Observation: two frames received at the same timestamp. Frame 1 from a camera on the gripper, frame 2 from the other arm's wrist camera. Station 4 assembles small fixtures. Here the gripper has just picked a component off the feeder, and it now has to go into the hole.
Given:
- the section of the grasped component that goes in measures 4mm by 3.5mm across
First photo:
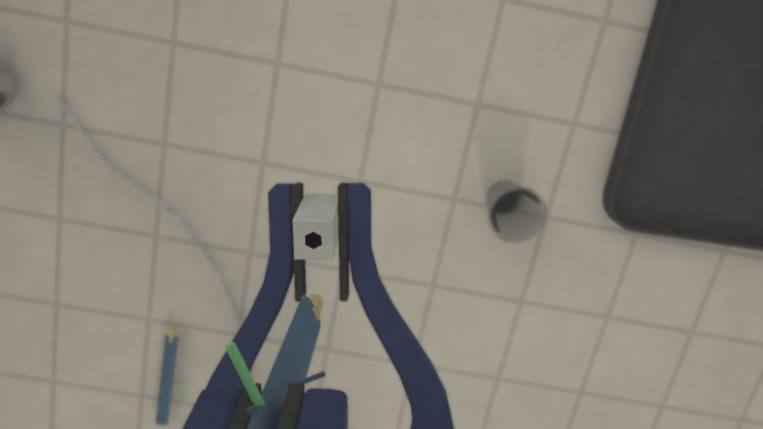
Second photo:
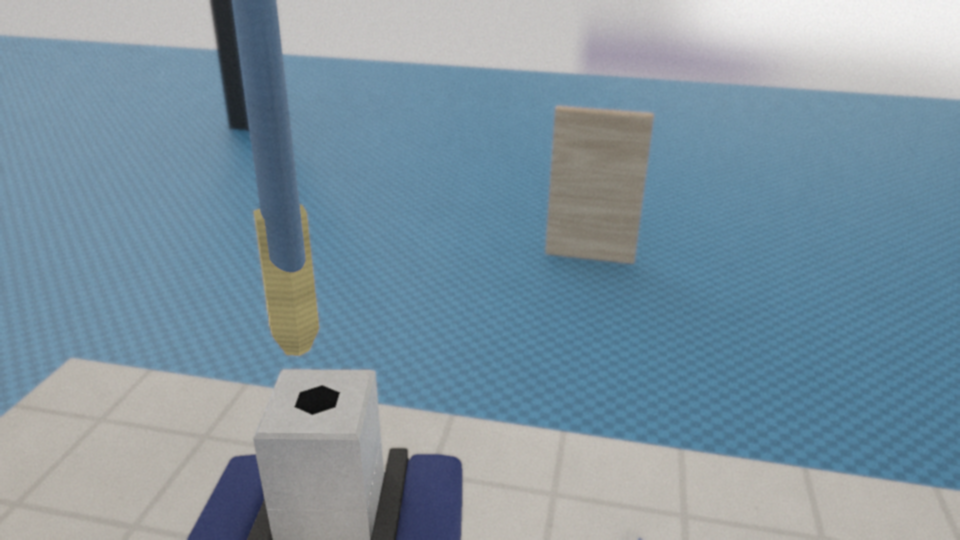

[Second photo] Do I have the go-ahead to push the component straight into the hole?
Not yet. Swing the component's tail end 5.3° to the near side, pivoting on its tip. Roll it 22.9° clockwise, as seen from its tail end. Shift the component 1.1 mm right and 9.6 mm to the far side. Then guide it straight in.
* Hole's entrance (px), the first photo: (313, 240)
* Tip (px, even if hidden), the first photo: (315, 298)
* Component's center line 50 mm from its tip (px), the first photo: (273, 420)
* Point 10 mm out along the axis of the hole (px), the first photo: (308, 255)
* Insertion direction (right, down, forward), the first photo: [0.01, -0.30, 0.95]
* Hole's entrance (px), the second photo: (317, 399)
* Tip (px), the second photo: (297, 349)
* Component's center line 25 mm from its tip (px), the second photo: (255, 9)
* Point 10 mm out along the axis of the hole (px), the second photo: (305, 312)
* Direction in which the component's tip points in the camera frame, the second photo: [0.01, 0.92, 0.40]
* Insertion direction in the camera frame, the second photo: [0.00, 0.87, 0.48]
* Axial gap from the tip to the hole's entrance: 12.6 mm
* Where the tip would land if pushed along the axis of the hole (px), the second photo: (315, 470)
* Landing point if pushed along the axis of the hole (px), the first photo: (321, 276)
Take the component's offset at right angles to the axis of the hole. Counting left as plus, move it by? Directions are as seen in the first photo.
4.4 mm
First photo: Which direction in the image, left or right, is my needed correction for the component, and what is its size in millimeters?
Left, 4.4 mm
